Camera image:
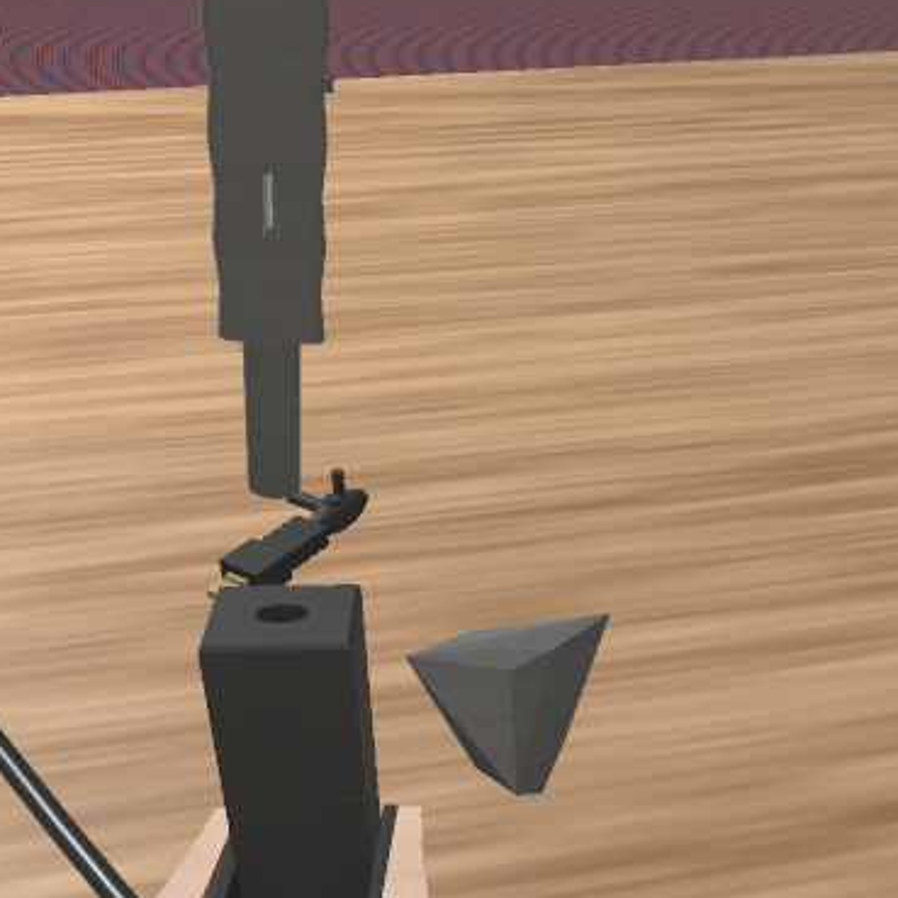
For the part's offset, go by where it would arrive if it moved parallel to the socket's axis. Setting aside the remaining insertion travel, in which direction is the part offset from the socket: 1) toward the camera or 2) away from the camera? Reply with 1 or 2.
2
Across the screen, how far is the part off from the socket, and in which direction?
0.7 mm to the right
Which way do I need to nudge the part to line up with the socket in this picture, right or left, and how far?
Left, 0.7 mm
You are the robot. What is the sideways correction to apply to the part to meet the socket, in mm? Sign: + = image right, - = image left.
-0.7 mm
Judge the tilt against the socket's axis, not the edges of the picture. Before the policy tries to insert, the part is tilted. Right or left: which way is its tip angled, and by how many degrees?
Left, 5 degrees
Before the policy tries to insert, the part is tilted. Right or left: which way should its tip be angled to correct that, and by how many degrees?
Right, 5 degrees
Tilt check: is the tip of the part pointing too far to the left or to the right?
left
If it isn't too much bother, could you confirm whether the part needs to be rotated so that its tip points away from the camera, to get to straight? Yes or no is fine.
No
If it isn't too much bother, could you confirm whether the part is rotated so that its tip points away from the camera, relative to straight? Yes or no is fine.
Yes
